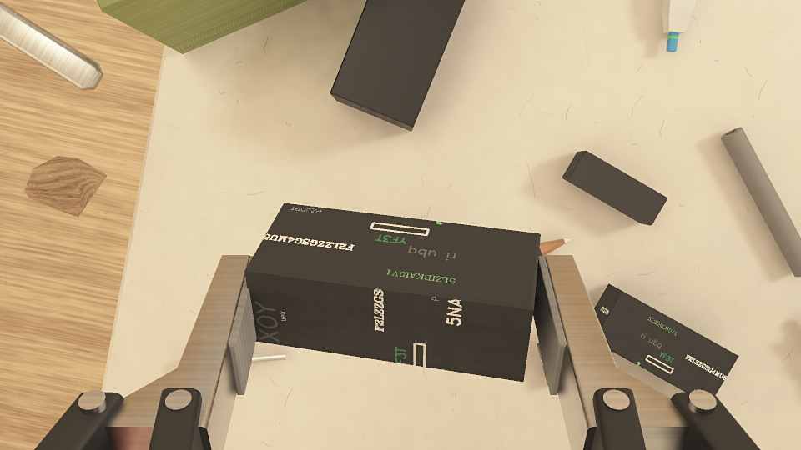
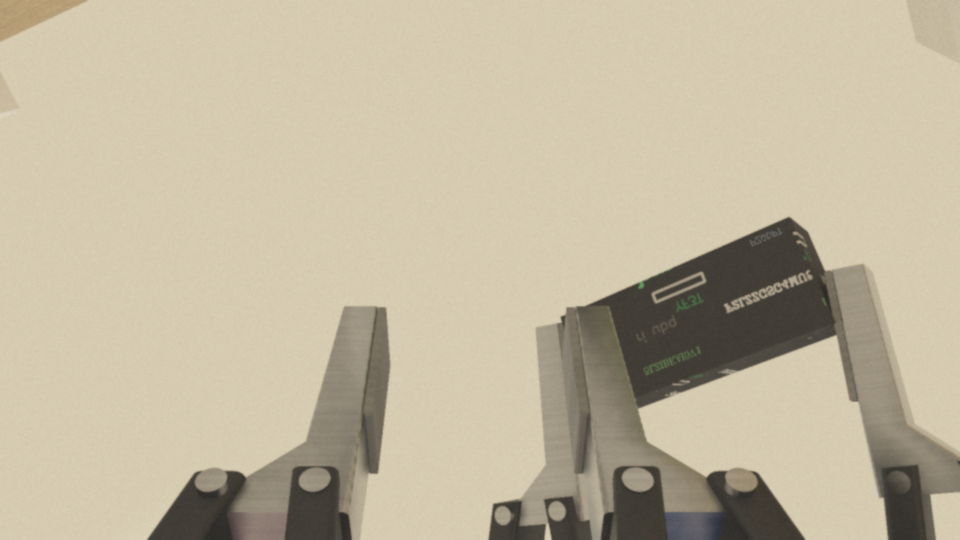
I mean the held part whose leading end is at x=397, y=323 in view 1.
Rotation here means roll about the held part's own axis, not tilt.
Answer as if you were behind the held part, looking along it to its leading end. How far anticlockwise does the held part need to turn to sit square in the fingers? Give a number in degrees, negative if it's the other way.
12
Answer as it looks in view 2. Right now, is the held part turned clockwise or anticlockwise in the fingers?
anticlockwise
